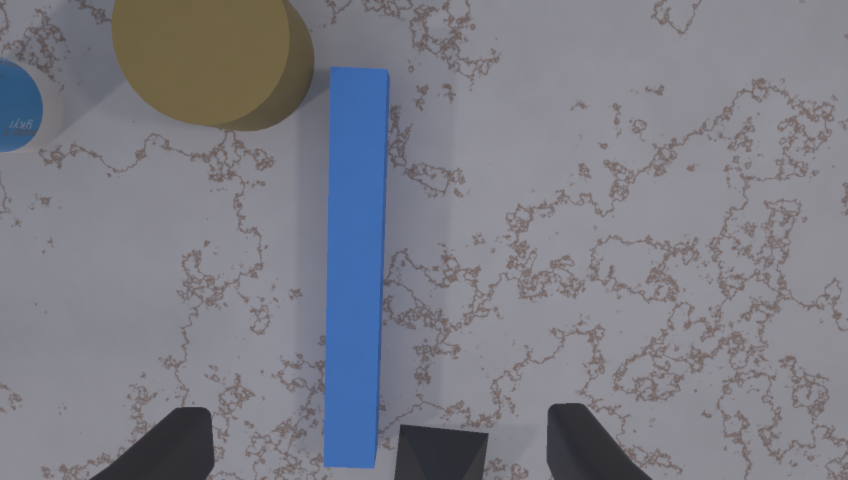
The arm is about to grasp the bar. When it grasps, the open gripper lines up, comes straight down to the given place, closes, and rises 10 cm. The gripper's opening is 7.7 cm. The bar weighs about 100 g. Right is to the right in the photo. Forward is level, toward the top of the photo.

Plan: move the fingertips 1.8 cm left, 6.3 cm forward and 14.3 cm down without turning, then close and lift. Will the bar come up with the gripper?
Yes.
